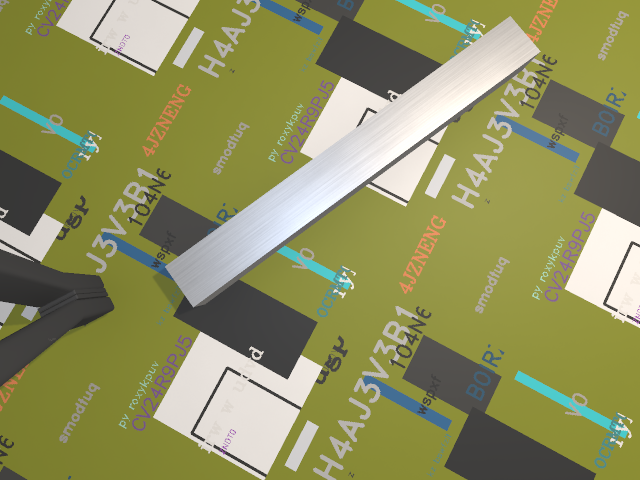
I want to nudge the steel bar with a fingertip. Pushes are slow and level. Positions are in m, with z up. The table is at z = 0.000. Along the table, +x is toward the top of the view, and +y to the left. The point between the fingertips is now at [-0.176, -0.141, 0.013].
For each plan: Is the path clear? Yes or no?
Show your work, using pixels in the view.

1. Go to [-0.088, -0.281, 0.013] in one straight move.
Path of the gripper's tip: [91, 300] to [348, 140]
Height above the table: 0.013 m to 0.013 m
After 0.036 m, a finger hits the steel bar at [164, 266].
Answer: No
